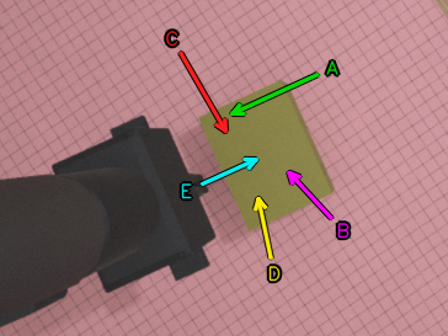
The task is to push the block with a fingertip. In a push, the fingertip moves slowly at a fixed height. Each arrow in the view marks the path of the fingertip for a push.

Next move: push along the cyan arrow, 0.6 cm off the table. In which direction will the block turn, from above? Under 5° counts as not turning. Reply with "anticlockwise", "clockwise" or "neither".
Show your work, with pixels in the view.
The push goes from (202, 184) to (255, 159).
In the view, it goes mostly right.
The center of mass is at (269, 154).
The push's line passes through the center of mass.
Pushing right, through the center of mass, slides it with almost no turn.
Answer: neither
